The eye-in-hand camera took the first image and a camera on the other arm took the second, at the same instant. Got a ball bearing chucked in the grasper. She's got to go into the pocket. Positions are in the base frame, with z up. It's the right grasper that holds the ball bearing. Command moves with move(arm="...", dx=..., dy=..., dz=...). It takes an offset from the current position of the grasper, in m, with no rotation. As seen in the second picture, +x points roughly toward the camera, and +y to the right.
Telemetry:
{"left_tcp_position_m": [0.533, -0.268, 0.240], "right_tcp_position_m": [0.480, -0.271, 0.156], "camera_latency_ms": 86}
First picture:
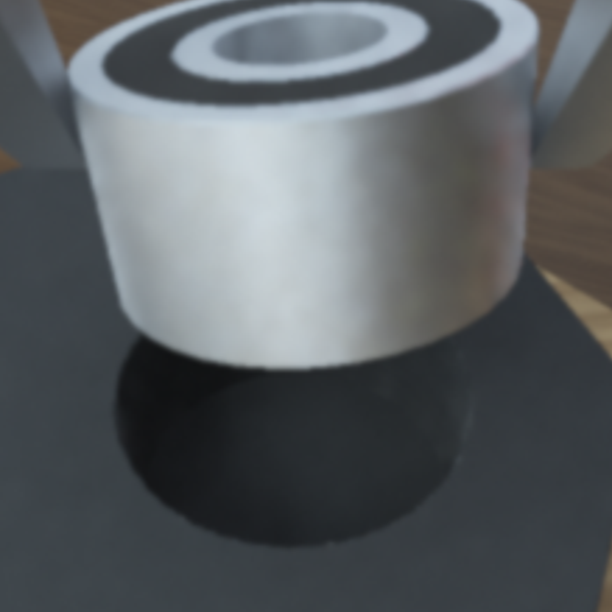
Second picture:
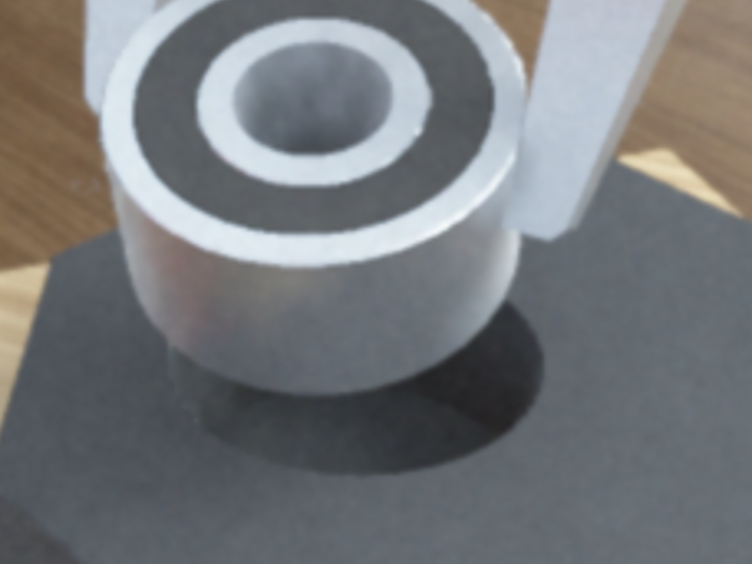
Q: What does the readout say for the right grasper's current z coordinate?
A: 0.156

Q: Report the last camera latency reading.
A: 86 ms

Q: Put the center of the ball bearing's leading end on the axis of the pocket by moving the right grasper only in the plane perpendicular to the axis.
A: move(arm="right", dx=-0.002, dy=0.004, dz=0.000)
